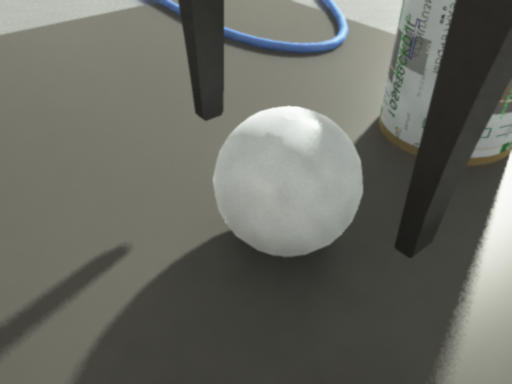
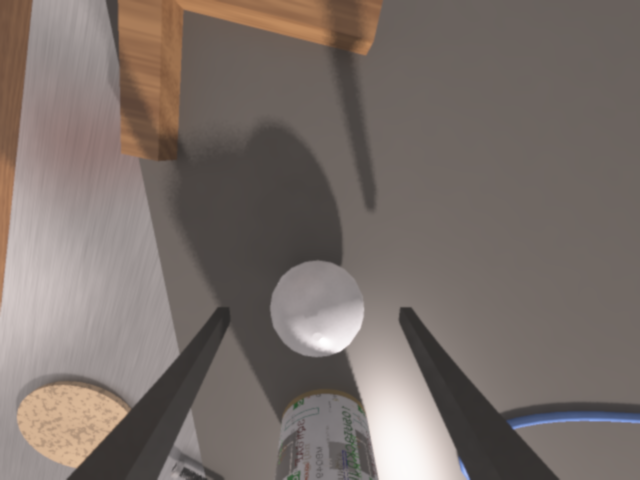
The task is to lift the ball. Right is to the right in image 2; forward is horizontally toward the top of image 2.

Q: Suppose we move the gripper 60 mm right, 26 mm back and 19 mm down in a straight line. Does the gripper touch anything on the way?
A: Yes
